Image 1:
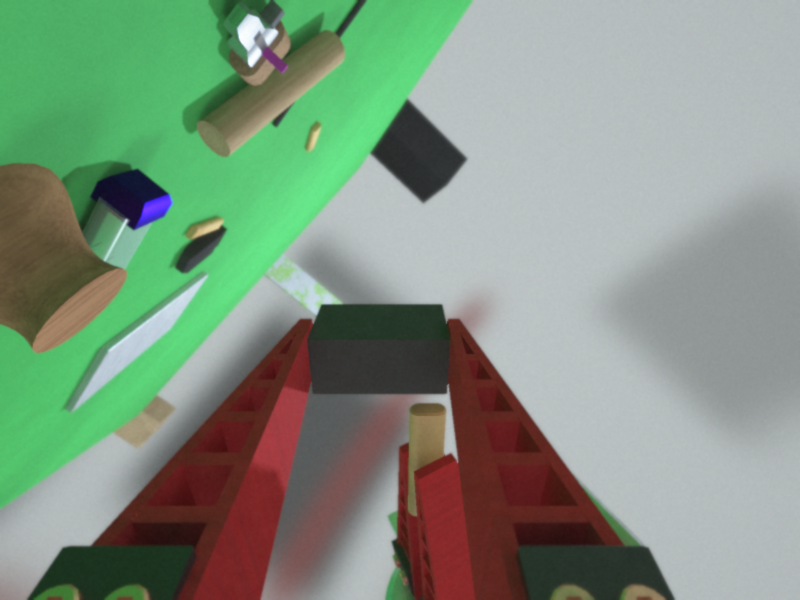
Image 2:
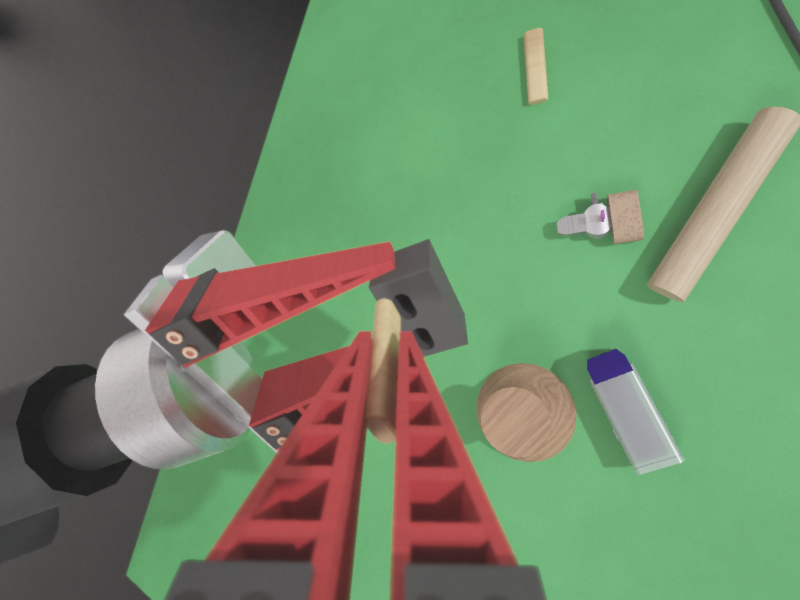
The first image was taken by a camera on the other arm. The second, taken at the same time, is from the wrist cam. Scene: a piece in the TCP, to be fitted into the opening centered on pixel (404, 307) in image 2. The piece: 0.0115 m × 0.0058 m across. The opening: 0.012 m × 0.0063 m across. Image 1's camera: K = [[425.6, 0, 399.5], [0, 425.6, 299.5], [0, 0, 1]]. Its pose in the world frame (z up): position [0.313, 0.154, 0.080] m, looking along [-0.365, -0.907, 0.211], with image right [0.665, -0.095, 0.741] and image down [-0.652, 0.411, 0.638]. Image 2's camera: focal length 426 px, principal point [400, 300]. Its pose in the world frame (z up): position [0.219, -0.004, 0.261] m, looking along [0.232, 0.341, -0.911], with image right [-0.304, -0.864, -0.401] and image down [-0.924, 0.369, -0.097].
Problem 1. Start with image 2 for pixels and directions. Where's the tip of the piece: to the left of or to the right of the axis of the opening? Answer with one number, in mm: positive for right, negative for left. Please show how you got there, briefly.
Tip at [388, 310], opening at [404, 307]
Gap along the axis ≈ 8.9 mm
Pushed straight in, it lands at [389, 294]
Its miss has a component of 16.0 px left
Scale that way ≈ 2.88 px/mm
Offset = 16.0 / 2.88 = 5.6 mm
Answer: -5.6
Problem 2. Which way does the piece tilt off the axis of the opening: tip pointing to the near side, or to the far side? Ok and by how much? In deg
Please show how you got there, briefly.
Tip at [388, 310]
30 mm back along its center line: [384, 380]
If it were straight, that would be at [381, 381]
The difference has a component of 0.9 px to the near side
At about 2.42 px/mm, that's 0.9 / 2.42 = 0.4 mm
Its back end leans asin(0.4 / 30) = 1° that way, so its tip points to the far side
Answer: far side, 1 deg
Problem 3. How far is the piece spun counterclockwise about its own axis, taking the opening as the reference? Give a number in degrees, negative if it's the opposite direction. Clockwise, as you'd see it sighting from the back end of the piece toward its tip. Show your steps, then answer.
Across its tip, its midline runs from [381, 312] to [394, 308]
Matched to the opening, that would run from [382, 313] to [394, 308]
So it's rolled about 1° clockwise
Answer: -1
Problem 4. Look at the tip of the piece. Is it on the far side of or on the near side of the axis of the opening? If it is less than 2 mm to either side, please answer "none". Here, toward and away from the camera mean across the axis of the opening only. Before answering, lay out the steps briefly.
Image 2: tip at [388, 310], opening at [404, 307]
Image 1: tip at [428, 407], opening at [404, 379]
Let g be the gap along the axis, d the offset away from image 2's camera, and s the offset to the right in image 2
s ≈ -5.5 mm
In image 2 it looks 1.5 mm out along the axis: 0.64 g + 0.77 d + 0.02 s = 1.5
In image 1 it looks 7.2 mm across the axis (right is positive): -0.88 d - 0.48 s = 7.2
Solving: g = 8.8 mm, d = -5.2 mm
Answer: near side
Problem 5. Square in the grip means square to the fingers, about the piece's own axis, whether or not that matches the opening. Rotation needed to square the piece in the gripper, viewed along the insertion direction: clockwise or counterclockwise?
Clockwise
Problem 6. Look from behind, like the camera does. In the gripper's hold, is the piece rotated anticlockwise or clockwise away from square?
It's rotated anticlockwise by 23 degrees.
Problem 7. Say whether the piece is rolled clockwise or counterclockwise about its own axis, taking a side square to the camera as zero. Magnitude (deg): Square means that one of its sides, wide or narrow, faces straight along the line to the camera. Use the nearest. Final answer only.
counterclockwise, 27 deg
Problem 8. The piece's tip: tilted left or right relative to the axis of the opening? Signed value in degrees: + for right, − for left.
-1
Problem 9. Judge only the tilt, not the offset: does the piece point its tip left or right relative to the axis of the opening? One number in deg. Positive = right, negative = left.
-1
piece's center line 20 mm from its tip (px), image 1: [426, 455]
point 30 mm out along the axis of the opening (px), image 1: [404, 454]
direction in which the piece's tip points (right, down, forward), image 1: [0.00, -0.90, -0.44]
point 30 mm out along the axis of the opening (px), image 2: [401, 371]
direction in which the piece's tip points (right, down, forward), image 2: [0.02, -0.61, 0.79]
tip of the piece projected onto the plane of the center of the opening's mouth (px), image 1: [428, 384]
